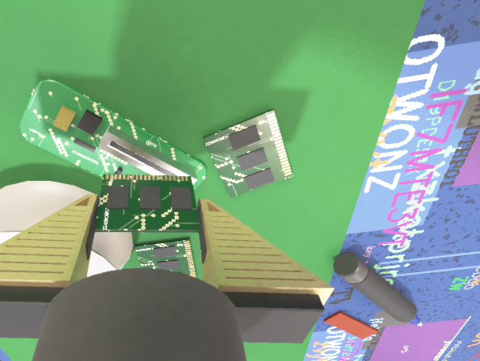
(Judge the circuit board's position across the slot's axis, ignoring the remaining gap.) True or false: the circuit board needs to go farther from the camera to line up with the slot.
False
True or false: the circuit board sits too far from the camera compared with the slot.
True
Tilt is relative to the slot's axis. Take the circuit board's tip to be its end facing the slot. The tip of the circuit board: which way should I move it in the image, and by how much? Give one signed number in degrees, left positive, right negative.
-2°
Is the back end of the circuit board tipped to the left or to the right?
right
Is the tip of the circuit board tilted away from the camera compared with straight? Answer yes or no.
no
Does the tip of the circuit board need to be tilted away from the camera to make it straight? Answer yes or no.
yes
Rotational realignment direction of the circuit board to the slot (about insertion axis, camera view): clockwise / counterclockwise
clockwise
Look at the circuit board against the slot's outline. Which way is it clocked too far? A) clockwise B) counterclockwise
B
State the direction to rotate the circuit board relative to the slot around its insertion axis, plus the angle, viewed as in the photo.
clockwise, 30°
